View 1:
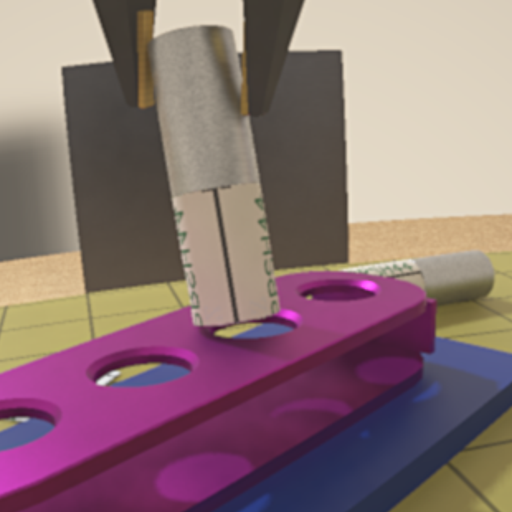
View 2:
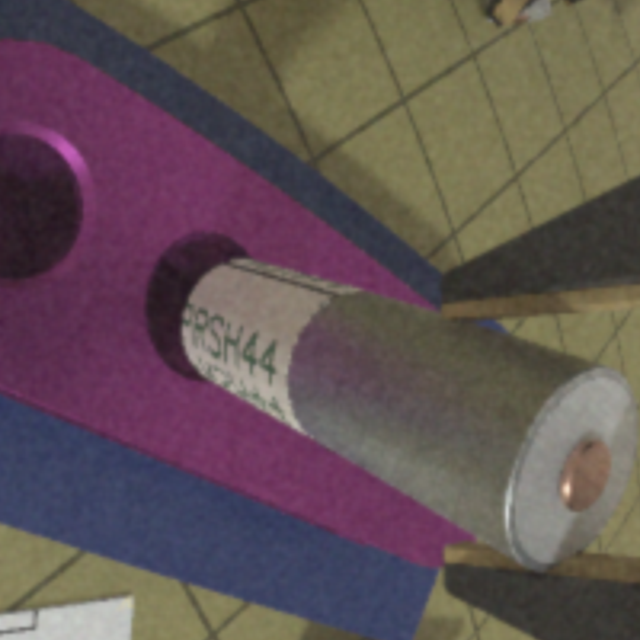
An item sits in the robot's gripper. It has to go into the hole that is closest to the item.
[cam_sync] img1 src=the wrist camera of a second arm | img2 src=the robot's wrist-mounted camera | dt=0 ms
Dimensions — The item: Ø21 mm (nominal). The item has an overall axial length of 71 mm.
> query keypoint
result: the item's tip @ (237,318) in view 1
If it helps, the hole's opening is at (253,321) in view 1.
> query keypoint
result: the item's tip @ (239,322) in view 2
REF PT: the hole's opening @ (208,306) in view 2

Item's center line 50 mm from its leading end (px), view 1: (203,115)
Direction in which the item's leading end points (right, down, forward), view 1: [0.16, 0.96, 0.22]
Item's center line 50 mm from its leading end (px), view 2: (448,411)
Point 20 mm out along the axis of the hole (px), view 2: (290,310)
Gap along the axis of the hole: 2.2 mm
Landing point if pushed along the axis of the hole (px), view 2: (231,322)
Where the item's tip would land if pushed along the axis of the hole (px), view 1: (237,327)
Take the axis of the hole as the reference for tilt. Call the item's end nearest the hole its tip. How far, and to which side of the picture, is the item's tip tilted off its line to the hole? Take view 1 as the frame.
6° to the right
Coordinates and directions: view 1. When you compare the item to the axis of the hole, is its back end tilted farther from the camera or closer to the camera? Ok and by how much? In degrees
Farther, 11°
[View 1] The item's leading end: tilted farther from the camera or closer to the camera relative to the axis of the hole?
Closer
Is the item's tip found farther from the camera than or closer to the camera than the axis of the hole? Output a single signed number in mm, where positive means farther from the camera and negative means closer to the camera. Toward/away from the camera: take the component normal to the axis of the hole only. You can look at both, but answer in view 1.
-3.7
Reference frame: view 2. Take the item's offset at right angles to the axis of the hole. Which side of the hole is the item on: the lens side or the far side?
the far side
